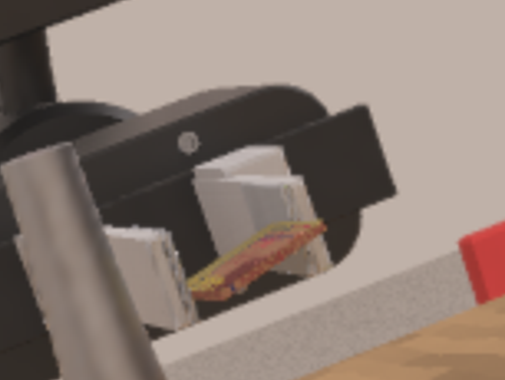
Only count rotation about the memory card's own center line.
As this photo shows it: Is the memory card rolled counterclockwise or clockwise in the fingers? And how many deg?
12 degrees counterclockwise
